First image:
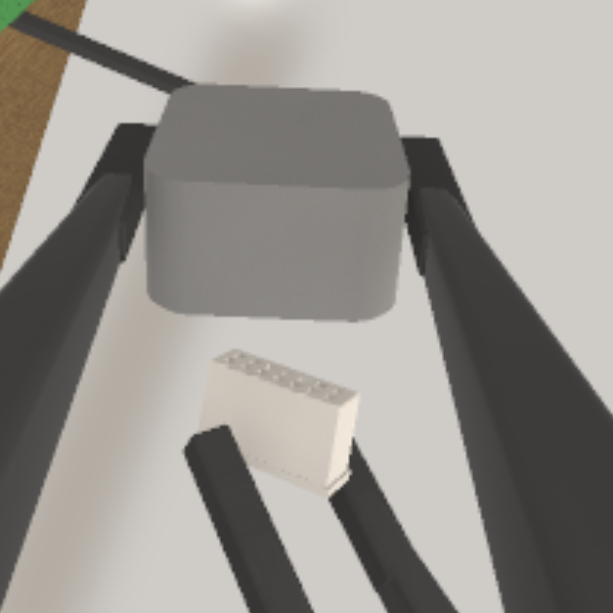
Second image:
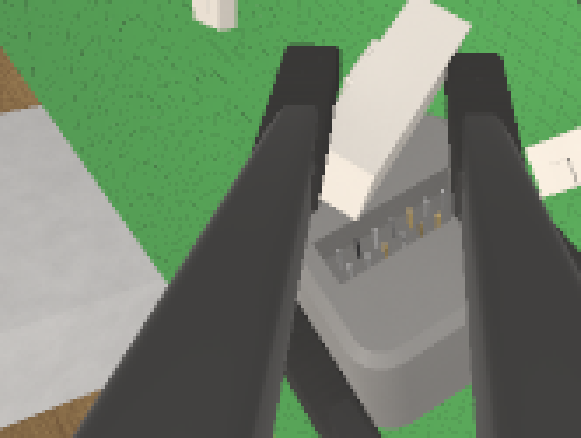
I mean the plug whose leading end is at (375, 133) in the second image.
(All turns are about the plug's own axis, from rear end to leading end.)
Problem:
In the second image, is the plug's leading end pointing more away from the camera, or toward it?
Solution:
Away
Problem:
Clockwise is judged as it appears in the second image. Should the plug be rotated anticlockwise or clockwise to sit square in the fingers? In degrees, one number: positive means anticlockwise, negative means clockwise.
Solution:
27
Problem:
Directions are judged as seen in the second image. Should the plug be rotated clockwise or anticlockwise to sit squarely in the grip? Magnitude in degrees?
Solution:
27° anticlockwise
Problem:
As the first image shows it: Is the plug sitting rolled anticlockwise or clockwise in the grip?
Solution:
Anticlockwise
